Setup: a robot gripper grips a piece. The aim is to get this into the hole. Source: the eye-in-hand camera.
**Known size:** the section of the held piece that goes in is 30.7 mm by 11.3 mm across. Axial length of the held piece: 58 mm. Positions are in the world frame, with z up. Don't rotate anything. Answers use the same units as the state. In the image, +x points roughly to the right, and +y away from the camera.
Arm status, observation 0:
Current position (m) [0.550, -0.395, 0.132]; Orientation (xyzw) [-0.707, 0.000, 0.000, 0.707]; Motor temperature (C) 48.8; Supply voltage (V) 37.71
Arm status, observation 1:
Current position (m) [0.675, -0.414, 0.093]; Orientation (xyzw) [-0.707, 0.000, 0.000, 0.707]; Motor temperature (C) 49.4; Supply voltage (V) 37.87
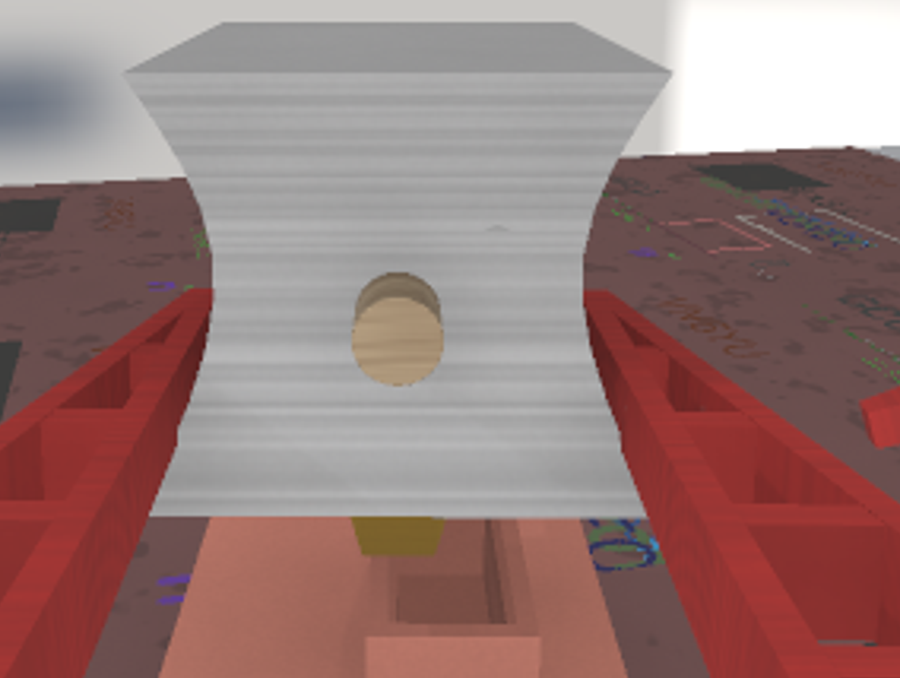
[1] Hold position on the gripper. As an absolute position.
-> [0.675, -0.414, 0.093]
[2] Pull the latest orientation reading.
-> [-0.707, 0.000, 0.000, 0.707]
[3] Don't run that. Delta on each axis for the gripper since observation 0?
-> [0.125, -0.019, -0.039]
